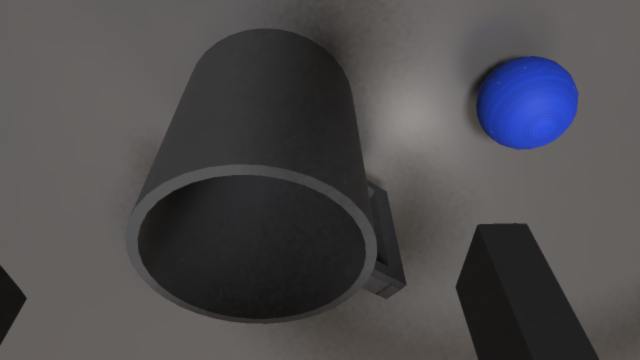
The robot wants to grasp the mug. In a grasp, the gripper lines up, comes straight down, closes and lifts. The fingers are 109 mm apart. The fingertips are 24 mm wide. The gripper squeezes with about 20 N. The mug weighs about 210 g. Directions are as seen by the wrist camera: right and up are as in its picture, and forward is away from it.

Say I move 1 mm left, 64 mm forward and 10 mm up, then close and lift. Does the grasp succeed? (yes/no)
yes

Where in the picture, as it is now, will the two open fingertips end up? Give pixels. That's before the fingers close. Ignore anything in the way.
(126, 206) and (405, 199)
